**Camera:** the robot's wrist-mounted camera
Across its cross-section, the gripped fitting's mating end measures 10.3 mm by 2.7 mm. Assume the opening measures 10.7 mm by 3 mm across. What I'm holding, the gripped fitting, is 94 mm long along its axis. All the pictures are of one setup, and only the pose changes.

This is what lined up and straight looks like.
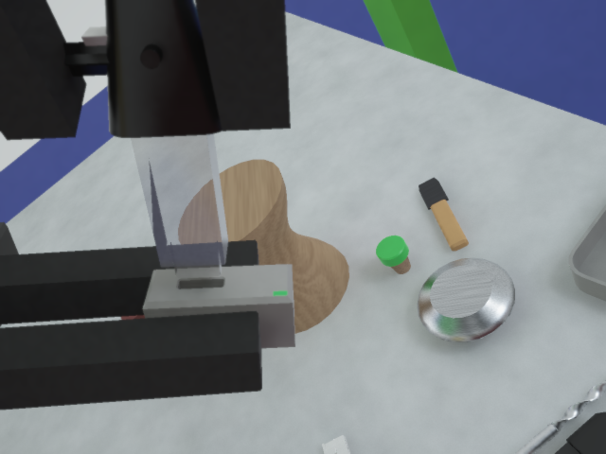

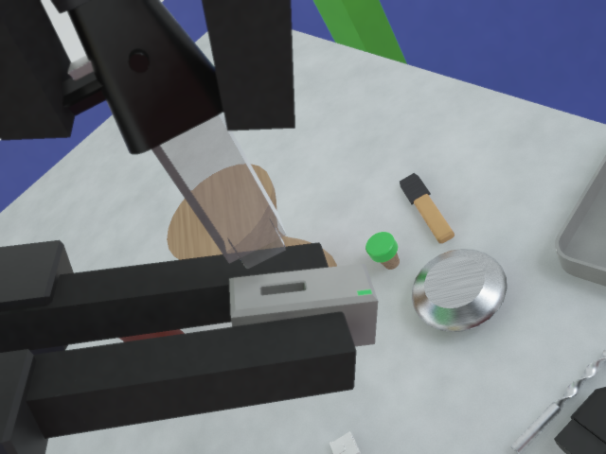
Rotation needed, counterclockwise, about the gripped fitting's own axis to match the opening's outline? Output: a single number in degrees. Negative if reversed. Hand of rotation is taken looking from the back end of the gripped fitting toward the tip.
-6.6
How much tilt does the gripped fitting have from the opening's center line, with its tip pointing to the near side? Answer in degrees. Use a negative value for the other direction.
-1.3
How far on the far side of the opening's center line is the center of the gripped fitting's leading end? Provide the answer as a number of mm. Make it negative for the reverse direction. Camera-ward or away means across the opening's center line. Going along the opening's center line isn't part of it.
+2
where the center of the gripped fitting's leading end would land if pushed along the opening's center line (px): (267, 281)
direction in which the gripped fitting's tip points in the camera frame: [0.38, 0.71, 0.59]
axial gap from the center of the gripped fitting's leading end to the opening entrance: 8 mm

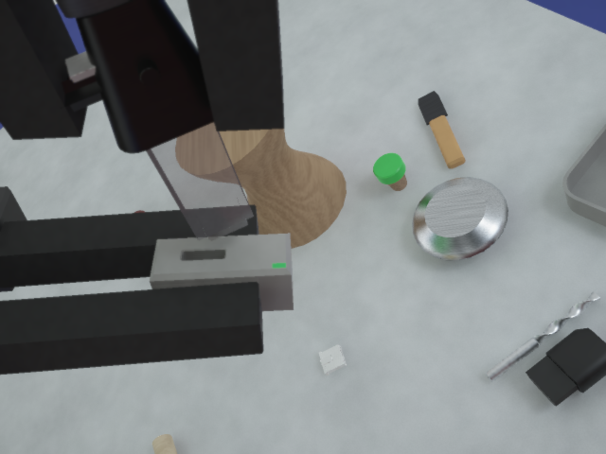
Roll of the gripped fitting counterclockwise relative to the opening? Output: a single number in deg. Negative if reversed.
+20.0
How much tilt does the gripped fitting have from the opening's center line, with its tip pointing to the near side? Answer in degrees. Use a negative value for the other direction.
-5.2
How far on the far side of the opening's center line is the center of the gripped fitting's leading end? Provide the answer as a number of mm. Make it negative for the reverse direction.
+3
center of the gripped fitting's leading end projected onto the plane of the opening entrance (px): (229, 238)
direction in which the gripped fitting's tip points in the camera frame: [0.17, 0.57, 0.80]
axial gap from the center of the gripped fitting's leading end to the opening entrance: 3 mm

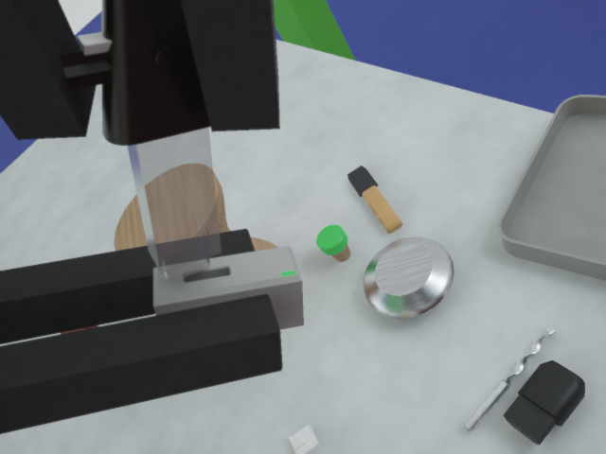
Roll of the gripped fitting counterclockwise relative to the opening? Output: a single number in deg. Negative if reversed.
+17.4
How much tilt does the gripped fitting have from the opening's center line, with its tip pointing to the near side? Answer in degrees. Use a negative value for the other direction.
-1.3
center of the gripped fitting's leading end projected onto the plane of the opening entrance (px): (188, 276)
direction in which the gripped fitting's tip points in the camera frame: [-0.01, 0.80, 0.60]
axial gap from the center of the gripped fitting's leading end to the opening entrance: 1 mm

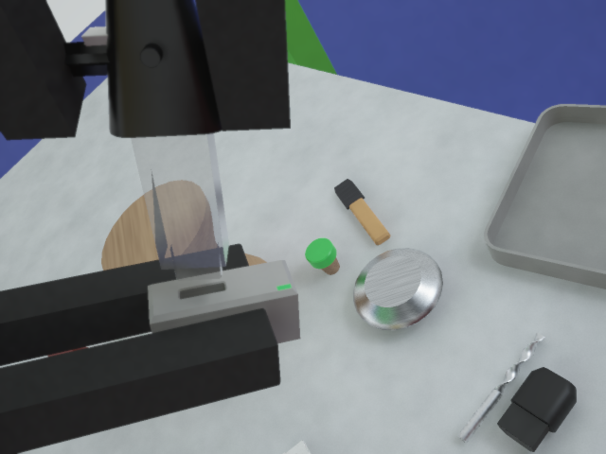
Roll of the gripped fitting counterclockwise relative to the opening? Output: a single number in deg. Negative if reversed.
-12.8
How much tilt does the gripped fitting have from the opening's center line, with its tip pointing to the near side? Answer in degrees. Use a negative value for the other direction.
0.0
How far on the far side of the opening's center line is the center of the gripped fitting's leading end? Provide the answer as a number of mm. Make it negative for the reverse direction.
0
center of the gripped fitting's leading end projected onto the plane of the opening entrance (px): (202, 289)
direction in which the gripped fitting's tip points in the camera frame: [0.04, 0.82, 0.57]
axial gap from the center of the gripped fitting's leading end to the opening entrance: 4 mm

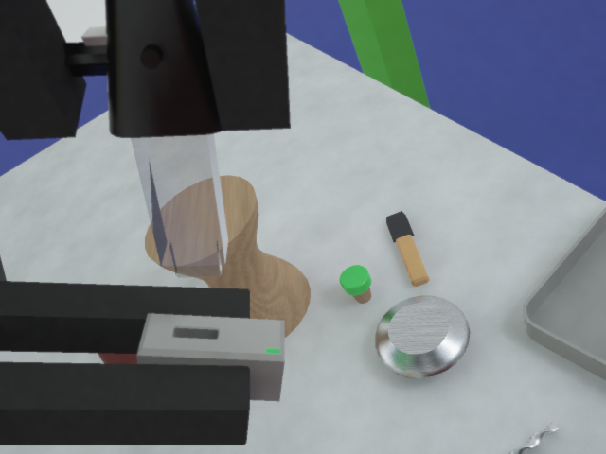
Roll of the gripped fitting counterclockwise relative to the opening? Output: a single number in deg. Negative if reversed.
0.0
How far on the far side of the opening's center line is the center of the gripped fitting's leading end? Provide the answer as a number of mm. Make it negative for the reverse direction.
+5
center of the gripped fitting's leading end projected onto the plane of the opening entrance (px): (199, 317)
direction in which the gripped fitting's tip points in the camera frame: [0.03, 0.81, 0.59]
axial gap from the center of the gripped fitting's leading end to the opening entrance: 14 mm

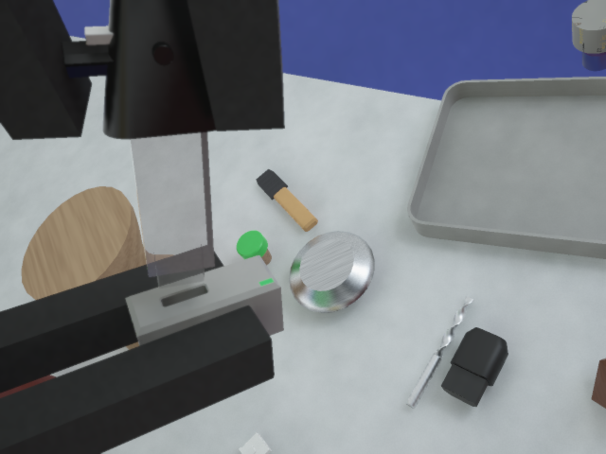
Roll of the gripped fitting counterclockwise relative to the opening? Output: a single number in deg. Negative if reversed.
-7.0
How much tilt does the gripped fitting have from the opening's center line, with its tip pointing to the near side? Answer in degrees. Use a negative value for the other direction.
+2.5
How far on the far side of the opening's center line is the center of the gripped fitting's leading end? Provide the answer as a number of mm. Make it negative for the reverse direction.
0
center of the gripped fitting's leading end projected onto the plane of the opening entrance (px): (184, 294)
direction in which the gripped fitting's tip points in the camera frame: [-0.04, 0.85, 0.53]
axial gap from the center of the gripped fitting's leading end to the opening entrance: 4 mm
